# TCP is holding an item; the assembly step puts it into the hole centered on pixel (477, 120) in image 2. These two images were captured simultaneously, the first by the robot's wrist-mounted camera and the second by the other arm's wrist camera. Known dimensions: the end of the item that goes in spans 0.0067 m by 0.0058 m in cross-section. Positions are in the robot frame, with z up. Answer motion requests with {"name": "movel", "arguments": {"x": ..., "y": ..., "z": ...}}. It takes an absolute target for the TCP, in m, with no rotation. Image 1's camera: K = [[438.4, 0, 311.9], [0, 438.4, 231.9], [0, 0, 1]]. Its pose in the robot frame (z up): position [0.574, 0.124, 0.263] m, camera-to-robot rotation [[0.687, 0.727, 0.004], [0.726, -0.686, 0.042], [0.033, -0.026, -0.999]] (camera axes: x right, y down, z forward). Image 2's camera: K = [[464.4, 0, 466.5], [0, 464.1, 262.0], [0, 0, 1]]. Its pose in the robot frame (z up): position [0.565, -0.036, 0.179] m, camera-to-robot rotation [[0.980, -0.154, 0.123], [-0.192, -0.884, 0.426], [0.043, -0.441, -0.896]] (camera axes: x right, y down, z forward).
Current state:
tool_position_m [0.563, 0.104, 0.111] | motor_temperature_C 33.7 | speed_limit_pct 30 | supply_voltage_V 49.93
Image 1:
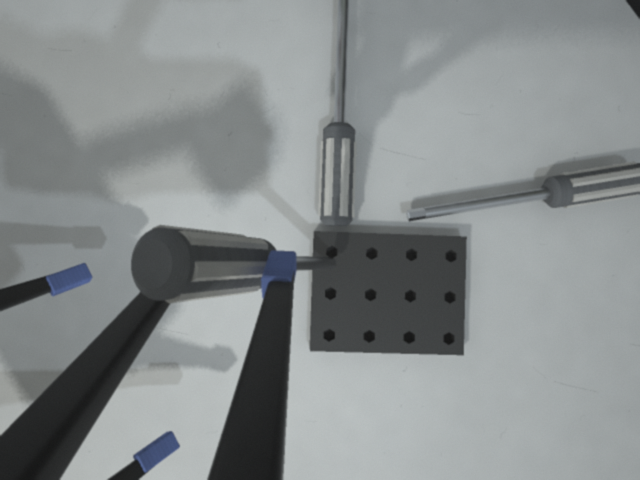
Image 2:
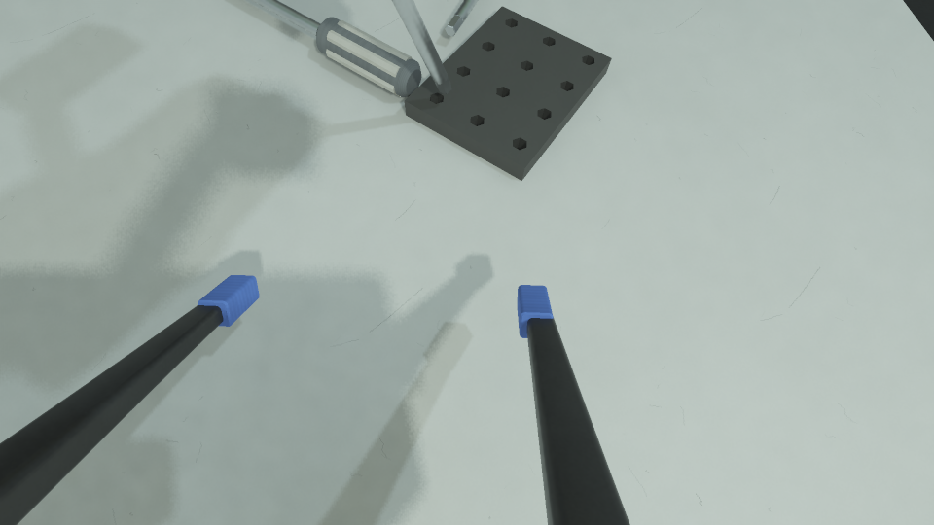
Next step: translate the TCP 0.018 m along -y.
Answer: {"name": "movel", "arguments": {"x": 0.563, "y": 0.086, "z": 0.111}}

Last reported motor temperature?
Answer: 33.7 C

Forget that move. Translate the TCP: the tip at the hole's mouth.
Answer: {"name": "movel", "arguments": {"x": 0.576, "y": 0.092, "z": 0.100}}
